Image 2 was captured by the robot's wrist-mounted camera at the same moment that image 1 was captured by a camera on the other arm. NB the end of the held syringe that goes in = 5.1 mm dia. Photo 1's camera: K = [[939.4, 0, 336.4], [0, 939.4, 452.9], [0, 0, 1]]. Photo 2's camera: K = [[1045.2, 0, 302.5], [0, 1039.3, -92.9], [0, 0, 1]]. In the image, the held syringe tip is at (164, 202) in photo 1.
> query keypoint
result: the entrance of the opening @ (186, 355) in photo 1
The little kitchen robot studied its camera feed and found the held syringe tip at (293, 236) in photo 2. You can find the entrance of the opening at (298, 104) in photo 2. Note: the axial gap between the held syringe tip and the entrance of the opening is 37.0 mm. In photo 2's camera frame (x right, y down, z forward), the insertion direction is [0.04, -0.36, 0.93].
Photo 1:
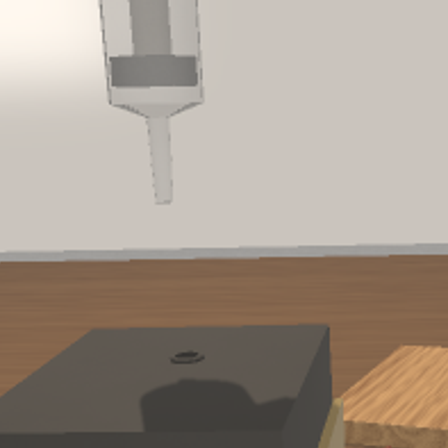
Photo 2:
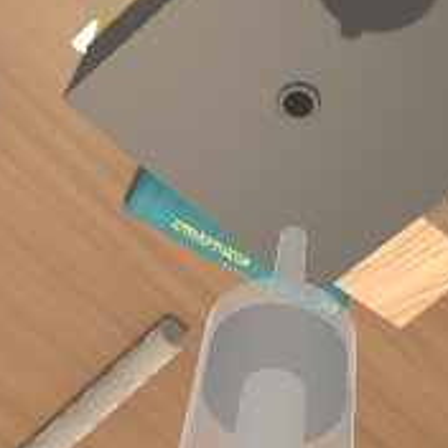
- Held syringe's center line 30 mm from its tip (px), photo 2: (275, 384)
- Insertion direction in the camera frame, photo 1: [0.05, 0.93, 0.37]
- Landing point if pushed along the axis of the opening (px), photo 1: (181, 354)
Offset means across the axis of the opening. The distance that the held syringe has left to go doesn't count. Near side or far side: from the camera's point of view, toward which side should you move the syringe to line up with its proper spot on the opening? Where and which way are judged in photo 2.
Near side
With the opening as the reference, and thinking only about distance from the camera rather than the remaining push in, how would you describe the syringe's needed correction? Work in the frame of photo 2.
Closer to the camera
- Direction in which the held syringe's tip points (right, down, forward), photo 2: [0.07, -0.36, 0.93]
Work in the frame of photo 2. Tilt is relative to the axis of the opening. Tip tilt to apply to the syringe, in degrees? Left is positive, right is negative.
+2°
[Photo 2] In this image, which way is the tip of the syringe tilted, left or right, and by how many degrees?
Right, 2 degrees
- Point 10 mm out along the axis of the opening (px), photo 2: (296, 133)
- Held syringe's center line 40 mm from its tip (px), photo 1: (149, 15)
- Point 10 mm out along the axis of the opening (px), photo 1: (182, 315)
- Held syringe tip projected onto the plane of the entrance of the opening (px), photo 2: (302, 110)
